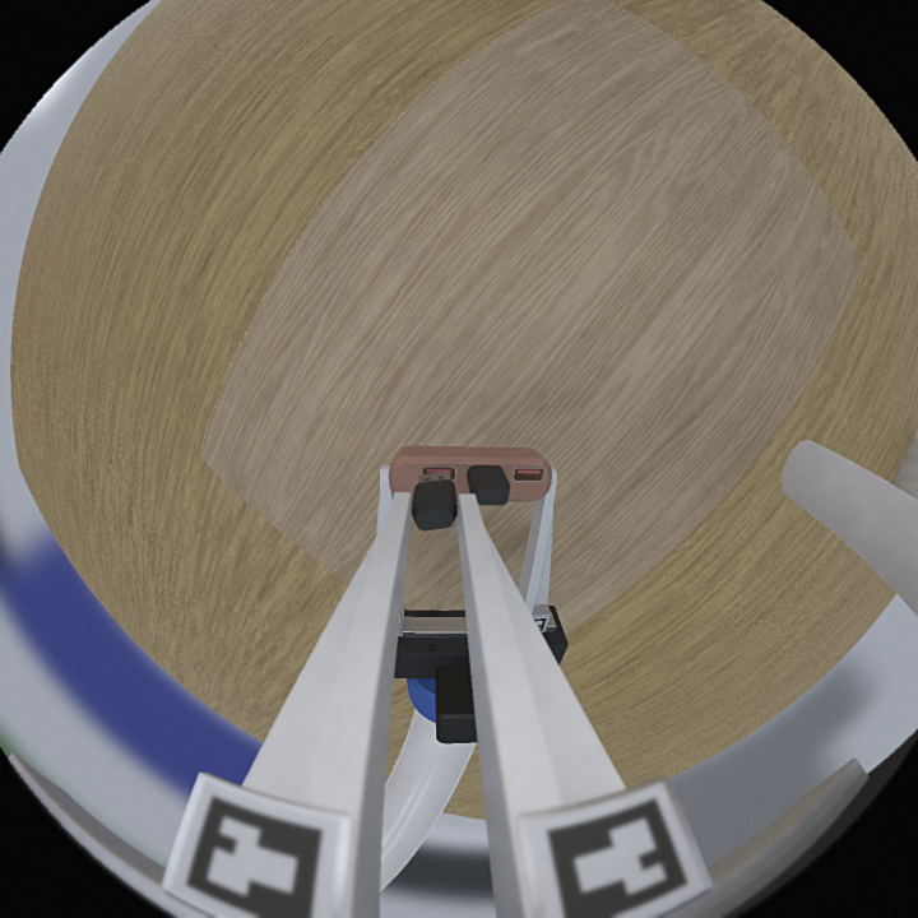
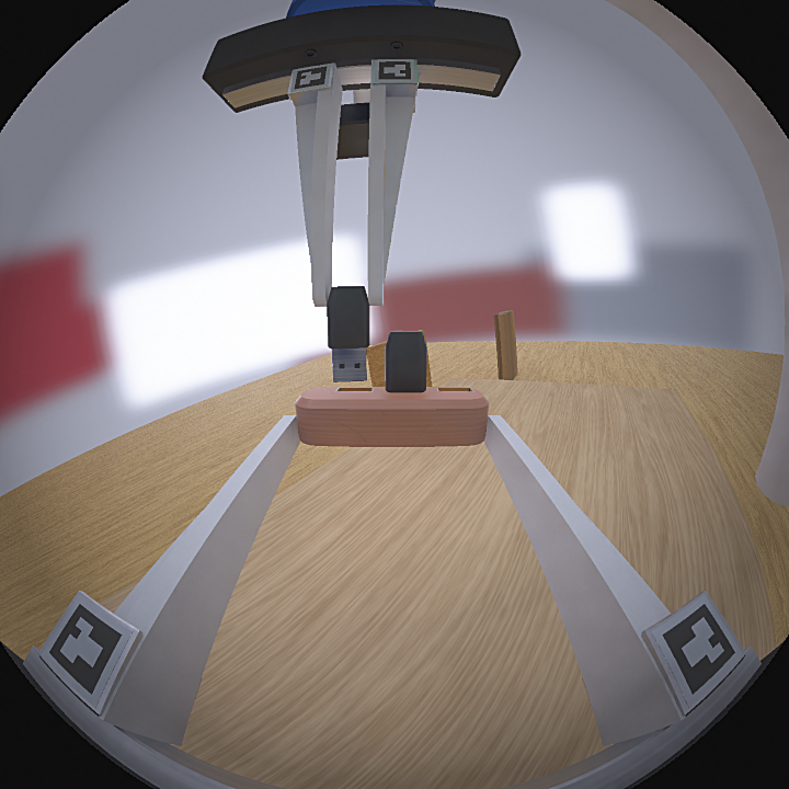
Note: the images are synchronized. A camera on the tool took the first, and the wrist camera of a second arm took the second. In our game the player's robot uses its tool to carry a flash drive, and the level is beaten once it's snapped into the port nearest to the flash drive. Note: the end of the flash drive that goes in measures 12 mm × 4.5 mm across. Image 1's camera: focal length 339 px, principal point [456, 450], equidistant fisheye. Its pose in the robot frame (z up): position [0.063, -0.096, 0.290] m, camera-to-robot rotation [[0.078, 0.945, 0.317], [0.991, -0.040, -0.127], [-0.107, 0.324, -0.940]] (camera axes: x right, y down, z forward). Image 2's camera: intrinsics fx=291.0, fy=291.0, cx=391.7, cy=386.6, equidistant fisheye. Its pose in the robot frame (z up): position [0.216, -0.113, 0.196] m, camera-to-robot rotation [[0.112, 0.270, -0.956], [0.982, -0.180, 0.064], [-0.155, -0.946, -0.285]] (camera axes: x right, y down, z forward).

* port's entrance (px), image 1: [439, 473]
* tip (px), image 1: [435, 478]
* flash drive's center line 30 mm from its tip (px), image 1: [434, 515]
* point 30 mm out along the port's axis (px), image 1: [439, 509]
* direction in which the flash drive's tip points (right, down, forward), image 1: [-0.05, -0.31, 0.95]
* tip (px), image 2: [349, 380]
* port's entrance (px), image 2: [354, 390]
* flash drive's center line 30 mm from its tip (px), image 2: [348, 295]
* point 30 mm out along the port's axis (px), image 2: [352, 306]
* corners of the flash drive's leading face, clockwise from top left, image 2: [333, 379], [366, 378], [367, 381], [333, 382]
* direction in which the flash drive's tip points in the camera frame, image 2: [0.00, 0.96, 0.27]
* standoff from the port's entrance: 3.7 mm
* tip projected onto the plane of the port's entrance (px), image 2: [350, 390]
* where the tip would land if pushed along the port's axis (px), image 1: [435, 474]

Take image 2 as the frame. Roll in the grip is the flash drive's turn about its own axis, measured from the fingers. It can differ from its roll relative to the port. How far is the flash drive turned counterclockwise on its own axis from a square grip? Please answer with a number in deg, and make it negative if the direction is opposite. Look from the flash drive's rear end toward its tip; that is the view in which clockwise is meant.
10.1

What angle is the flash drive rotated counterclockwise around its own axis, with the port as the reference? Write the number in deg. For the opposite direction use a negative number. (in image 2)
9.4

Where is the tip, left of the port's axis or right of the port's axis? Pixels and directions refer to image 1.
left

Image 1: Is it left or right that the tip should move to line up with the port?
right
